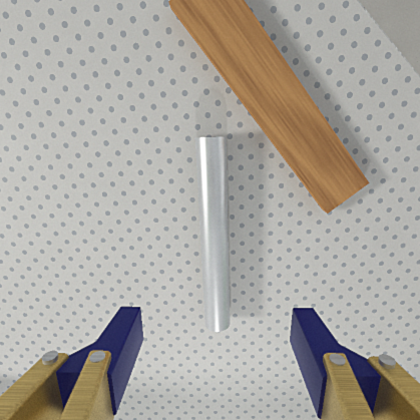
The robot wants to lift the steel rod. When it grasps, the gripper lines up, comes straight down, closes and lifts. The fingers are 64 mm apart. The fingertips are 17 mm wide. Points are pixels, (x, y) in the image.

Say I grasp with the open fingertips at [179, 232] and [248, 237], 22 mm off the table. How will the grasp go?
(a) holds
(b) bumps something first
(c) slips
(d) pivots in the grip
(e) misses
c
